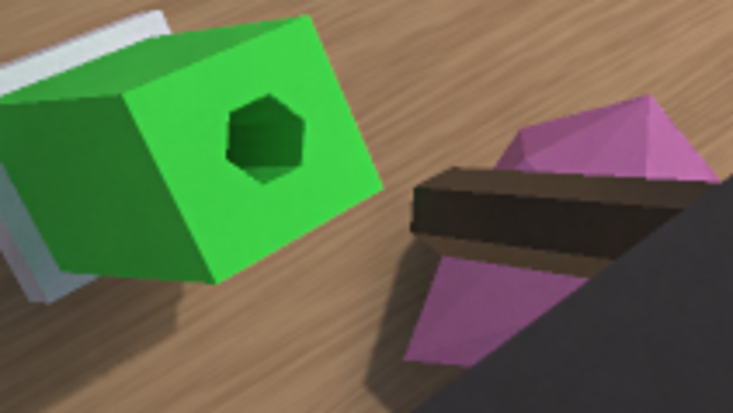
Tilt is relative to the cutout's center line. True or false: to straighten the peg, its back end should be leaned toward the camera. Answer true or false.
false
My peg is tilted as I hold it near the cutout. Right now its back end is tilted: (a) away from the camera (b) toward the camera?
b
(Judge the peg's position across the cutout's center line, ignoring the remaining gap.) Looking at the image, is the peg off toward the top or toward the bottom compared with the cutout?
It's off toward the bottom of the image.
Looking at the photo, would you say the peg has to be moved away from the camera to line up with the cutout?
No
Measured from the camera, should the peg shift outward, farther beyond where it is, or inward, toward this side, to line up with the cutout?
Inward
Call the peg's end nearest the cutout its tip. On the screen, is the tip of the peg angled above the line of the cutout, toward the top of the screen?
Yes
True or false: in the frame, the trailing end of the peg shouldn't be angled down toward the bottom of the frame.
True
